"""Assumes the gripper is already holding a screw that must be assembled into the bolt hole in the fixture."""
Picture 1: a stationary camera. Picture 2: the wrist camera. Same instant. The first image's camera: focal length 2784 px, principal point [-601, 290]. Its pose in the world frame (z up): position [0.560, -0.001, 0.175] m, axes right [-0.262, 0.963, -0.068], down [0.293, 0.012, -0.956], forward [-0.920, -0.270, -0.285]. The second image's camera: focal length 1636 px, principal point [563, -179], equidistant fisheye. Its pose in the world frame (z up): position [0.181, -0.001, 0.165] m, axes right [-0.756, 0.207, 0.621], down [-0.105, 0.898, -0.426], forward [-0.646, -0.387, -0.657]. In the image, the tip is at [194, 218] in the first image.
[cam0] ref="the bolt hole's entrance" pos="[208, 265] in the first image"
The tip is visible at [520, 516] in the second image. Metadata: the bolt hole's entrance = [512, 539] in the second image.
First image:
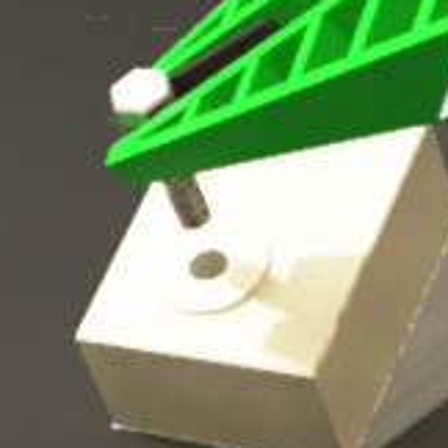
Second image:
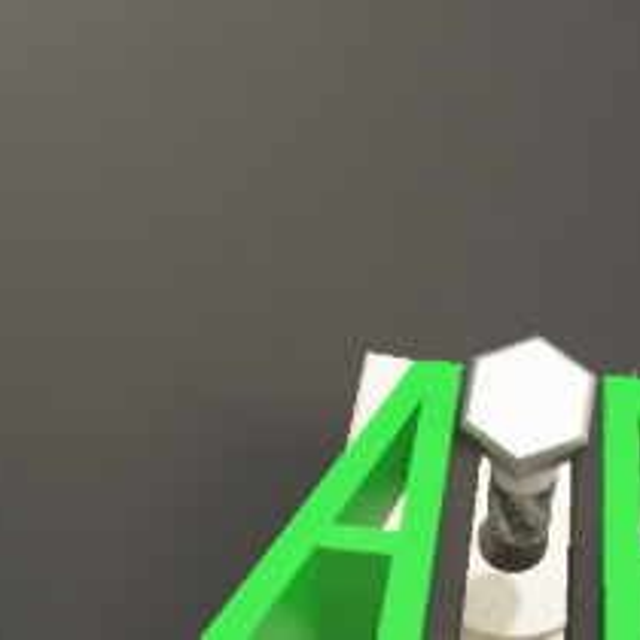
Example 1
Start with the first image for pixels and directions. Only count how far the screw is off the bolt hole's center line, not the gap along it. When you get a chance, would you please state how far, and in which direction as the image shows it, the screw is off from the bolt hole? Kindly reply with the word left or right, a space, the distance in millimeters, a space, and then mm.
right 0.8 mm
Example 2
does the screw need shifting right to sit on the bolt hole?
no
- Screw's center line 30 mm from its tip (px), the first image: [145, 102]
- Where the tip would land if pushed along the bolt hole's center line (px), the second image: [517, 545]
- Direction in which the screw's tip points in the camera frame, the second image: [-0.04, 0.64, 0.77]
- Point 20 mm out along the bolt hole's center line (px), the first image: [178, 190]
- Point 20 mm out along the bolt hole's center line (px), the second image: [517, 486]
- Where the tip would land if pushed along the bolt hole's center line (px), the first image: [212, 262]
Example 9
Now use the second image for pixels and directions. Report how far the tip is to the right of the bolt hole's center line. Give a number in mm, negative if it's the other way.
0.5
